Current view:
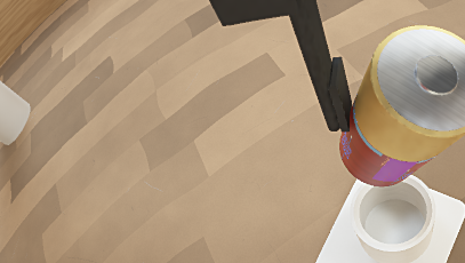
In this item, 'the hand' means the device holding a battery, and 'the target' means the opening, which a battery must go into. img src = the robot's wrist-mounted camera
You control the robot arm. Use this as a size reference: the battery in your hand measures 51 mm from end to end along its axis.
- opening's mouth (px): (392, 209)
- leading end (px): (379, 147)
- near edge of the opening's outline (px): (397, 242)
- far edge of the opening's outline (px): (388, 179)
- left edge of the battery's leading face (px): (339, 150)
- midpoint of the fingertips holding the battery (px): (411, 116)
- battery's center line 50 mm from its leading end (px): (435, 76)
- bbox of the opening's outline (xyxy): [358, 178, 427, 242]
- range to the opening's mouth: 15.5 cm
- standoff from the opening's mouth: 38 mm
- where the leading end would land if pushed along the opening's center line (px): (386, 193)
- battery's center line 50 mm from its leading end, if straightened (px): (363, 31)
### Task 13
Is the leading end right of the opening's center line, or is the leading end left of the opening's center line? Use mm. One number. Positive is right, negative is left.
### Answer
-1
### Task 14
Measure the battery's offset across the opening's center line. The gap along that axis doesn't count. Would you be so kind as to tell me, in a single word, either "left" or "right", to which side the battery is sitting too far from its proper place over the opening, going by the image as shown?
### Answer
left
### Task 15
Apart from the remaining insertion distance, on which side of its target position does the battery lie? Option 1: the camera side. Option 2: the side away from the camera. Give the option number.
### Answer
2
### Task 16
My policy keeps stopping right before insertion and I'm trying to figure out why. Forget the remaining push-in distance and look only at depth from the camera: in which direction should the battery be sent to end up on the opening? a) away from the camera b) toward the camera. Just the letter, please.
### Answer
b
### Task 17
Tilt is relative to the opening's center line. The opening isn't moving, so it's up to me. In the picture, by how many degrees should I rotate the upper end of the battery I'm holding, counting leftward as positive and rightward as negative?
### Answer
15°
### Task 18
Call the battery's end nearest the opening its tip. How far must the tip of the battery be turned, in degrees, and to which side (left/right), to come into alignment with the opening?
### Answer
15 degrees, right
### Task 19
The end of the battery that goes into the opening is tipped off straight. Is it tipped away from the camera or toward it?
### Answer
away
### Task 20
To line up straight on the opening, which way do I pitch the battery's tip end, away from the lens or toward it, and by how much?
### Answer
Toward the lens, 15°
